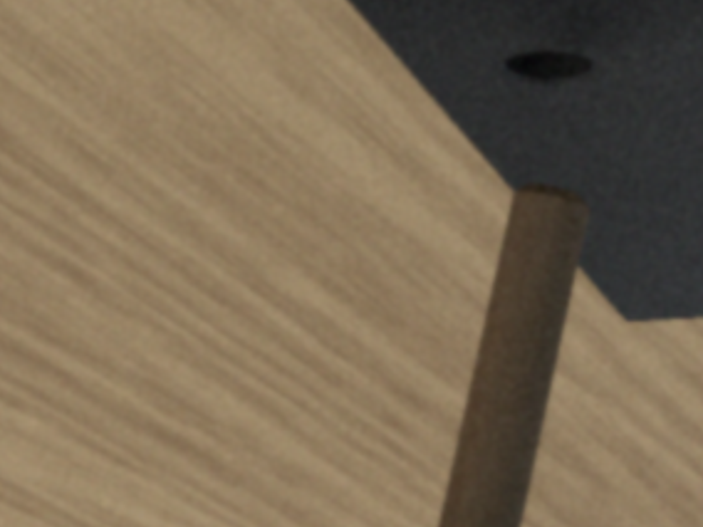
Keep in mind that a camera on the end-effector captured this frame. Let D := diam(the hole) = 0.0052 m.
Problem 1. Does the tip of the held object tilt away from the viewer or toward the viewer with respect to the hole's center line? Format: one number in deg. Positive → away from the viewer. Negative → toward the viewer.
-9
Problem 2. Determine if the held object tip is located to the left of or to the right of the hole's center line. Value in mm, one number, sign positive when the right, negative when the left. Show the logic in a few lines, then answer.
Tip at (554, 190), hole at (548, 68)
Gap along the axis ≈ 7.7 mm
Pushed straight in, it lands at (555, 60)
Its miss has a component of 6.9 px to the right
Scale that way ≈ 17.32 px/mm
Offset = 6.9 / 17.32 = 0.4 mm
Answer: 0.4
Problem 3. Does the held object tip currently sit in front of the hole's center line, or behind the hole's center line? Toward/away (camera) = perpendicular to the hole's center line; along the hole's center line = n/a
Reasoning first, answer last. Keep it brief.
Tip at (554, 190), hole at (548, 68)
Gap along the axis ≈ 7.7 mm
Pushed straight in, it lands at (555, 60)
Its miss has a component of 7.9 px toward the viewer
Scale that way ≈ 6.02 px/mm
Offset = 7.9 / 6.02 = 1.3 mm
Answer: in front
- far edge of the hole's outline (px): (548, 83)
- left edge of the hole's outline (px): (504, 67)
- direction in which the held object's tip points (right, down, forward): [0.22, -0.92, 0.33]
